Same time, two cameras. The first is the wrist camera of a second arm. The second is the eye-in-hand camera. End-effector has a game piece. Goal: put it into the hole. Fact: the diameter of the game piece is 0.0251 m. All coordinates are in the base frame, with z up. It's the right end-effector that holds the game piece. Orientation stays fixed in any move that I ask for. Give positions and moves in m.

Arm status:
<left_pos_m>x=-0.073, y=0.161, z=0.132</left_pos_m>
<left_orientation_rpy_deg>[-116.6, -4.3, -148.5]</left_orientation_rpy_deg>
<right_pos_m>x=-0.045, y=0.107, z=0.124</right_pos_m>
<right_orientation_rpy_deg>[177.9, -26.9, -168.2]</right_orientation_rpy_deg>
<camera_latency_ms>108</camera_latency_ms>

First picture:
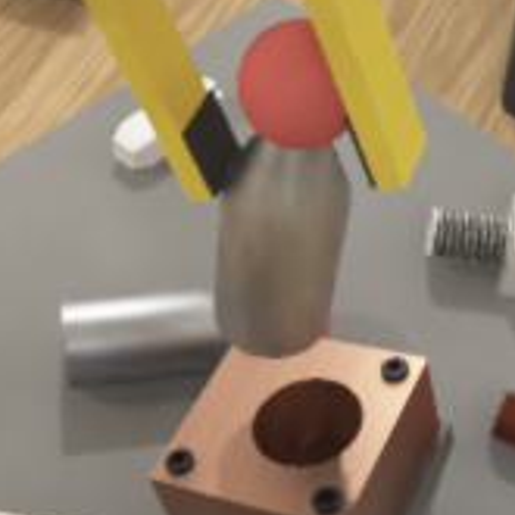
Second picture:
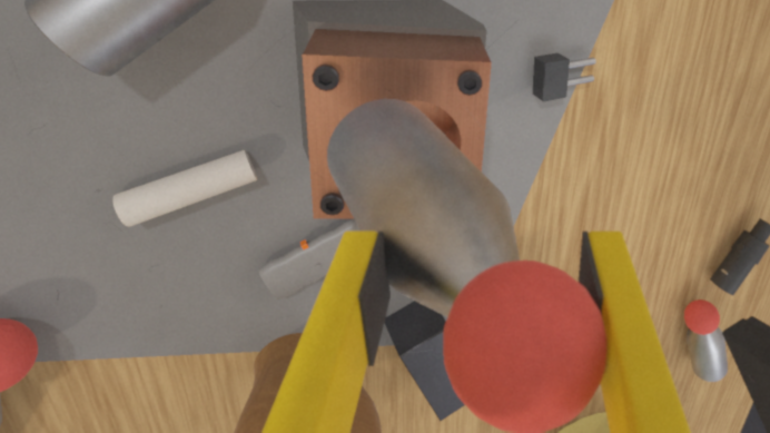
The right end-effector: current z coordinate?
0.124
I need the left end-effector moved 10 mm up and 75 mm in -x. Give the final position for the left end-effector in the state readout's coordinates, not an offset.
x=-0.148, y=0.161, z=0.142
